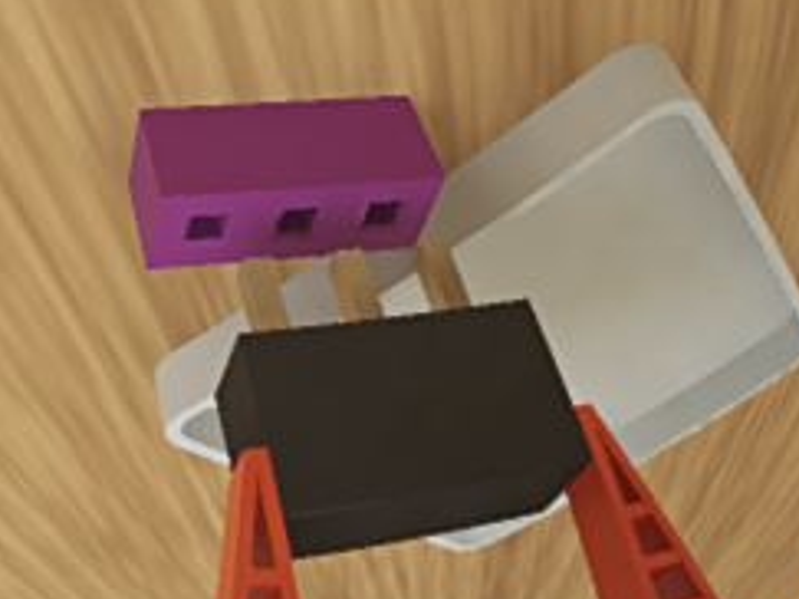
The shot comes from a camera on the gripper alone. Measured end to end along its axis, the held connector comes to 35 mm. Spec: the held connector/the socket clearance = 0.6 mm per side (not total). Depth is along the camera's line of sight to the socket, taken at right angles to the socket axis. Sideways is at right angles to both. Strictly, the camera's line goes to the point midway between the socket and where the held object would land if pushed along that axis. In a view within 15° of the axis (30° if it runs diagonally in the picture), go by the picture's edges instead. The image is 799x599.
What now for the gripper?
Shift the held connector 4 mm to the left. Then slide it straight in.

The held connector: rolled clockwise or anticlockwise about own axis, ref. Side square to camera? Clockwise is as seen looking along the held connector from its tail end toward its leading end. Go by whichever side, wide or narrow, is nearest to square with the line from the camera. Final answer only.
Clockwise
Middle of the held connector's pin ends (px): [343, 259]
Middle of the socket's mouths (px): [297, 224]
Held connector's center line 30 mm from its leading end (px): [415, 475]
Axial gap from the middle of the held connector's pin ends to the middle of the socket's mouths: 7 mm
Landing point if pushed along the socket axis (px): [327, 213]
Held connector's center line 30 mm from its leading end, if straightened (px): [411, 475]
